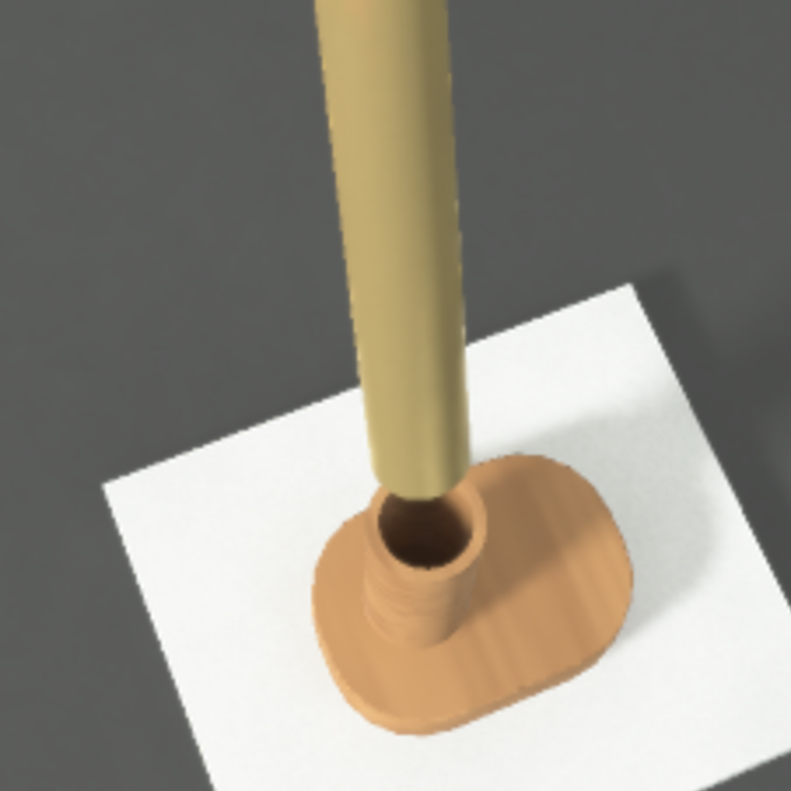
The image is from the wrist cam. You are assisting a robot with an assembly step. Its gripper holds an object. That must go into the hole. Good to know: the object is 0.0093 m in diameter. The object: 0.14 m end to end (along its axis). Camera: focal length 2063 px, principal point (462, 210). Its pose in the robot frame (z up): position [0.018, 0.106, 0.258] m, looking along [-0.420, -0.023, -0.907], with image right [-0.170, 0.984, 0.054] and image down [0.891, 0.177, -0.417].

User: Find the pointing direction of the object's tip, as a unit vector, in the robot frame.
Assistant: [0.27, 0.14, -0.95]
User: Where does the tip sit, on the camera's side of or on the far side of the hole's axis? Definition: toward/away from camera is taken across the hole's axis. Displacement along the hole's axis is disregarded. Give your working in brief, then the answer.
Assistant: Tip at (420, 456), hole at (426, 522)
Gap along the axis ≈ 33.0 mm
Pushed straight in, it lands at (409, 553)
Its miss has a component of 32.6 px towards the camera
Scale that way ≈ 9.23 px/mm
Offset = 32.6 / 9.23 = 3.5 mm
=> camera's side
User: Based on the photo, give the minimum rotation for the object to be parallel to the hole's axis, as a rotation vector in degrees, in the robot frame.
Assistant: [-8, 16, 0]
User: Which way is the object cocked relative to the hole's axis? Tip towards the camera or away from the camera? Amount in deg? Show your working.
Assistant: If it were straight, the object would be seen about 18° from end-on
It's seen about 35° from end-on
Its upper end leans 35 - 18 = 17° away from the camera, so its tip points towards the camera
=> towards, 17°
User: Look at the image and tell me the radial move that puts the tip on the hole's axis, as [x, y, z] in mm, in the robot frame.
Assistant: [-3.6, 1.2, 0.0]
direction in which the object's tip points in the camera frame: [0.04, 0.66, 0.75]
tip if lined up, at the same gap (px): (440, 421)
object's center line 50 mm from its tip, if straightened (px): (446, 232)
